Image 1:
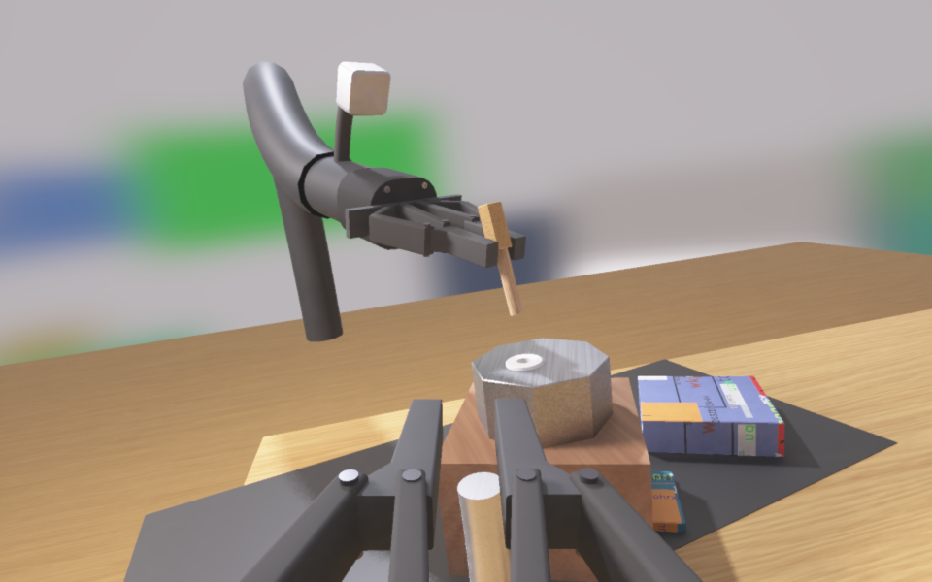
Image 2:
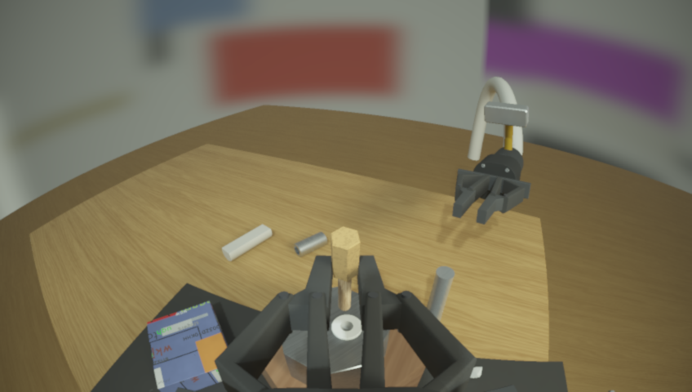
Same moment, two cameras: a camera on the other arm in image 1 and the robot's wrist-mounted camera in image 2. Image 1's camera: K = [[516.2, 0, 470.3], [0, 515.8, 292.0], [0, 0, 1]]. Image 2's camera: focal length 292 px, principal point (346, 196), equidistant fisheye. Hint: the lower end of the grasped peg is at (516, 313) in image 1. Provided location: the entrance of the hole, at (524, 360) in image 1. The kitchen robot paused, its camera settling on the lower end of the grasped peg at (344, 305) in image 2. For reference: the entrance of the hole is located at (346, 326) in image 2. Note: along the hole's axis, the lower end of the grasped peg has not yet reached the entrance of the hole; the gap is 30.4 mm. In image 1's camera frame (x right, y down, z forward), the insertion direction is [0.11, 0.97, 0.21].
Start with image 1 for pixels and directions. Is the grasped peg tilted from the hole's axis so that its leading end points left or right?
right

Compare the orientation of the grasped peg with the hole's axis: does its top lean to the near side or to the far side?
far side

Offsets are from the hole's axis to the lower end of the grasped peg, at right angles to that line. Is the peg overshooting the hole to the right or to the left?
left

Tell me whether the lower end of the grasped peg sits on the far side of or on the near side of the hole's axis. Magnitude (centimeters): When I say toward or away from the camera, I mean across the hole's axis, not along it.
far side, 0.4 cm

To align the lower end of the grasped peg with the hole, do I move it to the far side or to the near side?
near side
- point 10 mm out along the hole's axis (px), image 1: (522, 345)
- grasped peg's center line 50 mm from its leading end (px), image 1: (497, 237)
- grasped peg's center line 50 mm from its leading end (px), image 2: (344, 263)
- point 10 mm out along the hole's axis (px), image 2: (346, 318)
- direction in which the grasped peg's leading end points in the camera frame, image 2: [-0.01, 0.77, 0.64]
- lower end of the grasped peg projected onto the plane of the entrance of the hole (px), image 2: (344, 330)
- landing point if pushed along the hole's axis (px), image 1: (521, 358)
